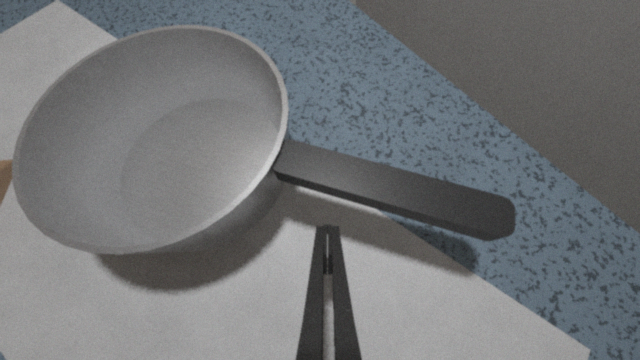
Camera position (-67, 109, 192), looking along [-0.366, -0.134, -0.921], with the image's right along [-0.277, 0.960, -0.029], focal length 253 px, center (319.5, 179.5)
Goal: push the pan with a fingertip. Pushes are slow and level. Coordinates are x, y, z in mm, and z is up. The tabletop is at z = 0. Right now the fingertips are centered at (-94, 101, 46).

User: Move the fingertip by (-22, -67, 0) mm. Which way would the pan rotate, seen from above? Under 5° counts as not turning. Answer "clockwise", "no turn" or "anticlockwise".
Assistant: no turn

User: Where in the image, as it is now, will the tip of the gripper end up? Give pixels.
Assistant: (236, 172)

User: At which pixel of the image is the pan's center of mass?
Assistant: (198, 153)
